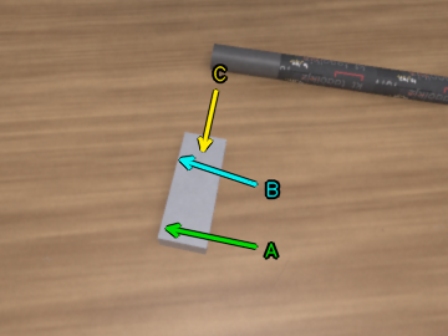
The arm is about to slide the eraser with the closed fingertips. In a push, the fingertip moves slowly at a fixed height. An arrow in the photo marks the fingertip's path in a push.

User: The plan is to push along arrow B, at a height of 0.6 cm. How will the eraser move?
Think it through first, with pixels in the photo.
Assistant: The push goes from [255, 184] to [181, 159].
In the photo, it goes mostly left.
The center of mass is at [194, 189].
The push's line passes above the center of mass.
Pushing left, above the center of mass, turns it counterclockwise.
Answer: It slides, and turns counterclockwise by about 45° (seen from above).
